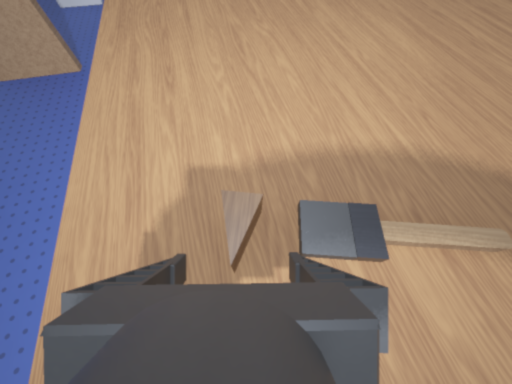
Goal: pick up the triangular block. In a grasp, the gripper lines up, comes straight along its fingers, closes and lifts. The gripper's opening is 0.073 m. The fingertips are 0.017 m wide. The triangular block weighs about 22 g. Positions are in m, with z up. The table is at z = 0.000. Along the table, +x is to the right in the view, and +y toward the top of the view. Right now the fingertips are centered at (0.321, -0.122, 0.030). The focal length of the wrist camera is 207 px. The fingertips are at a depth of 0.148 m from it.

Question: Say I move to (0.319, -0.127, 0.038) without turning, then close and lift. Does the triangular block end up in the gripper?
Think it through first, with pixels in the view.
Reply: Open fingertips: (179, 271) and (288, 270)
Their height above the table: 0.038 m
Way in: clear.
Between the pads: nothing. They close 0.003 m short of it.
Answer: No
